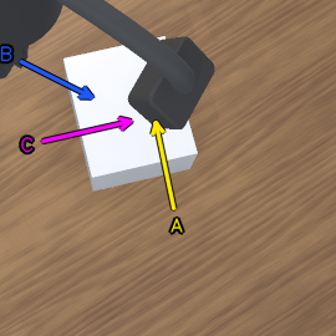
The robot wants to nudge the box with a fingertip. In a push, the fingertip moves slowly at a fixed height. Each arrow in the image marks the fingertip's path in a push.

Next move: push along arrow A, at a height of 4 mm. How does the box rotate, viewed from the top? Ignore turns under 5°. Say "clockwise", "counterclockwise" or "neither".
counterclockwise
